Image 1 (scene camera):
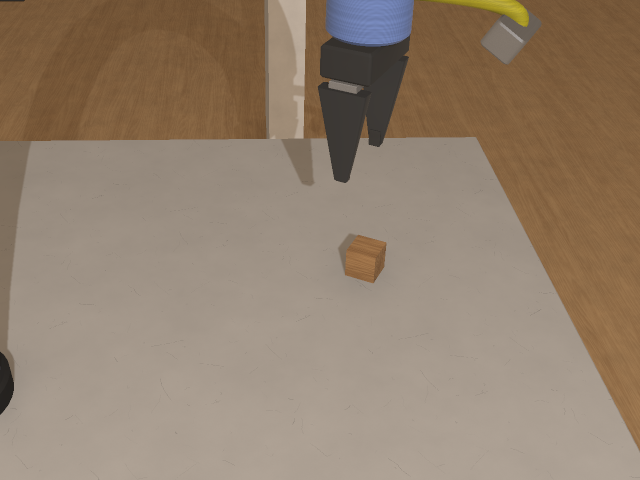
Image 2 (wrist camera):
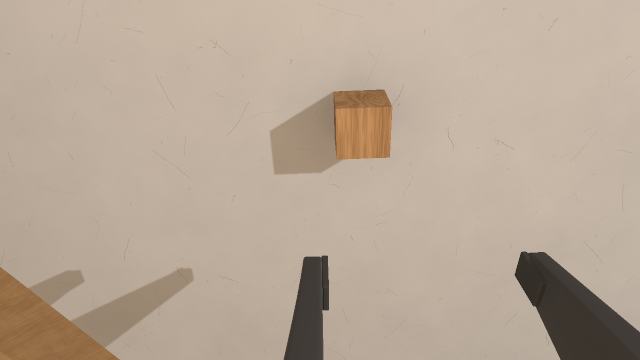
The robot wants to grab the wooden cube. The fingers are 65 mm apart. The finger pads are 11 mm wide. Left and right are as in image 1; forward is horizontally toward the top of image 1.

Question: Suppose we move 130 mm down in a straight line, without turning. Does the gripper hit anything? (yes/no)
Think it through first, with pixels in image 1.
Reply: Path of the gripper's tip: [359, 161] to [351, 281]
Height above the table: 123 mm to -8 mm
After 123 mm, a finger hits the table at [369, 258].
Answer: yes
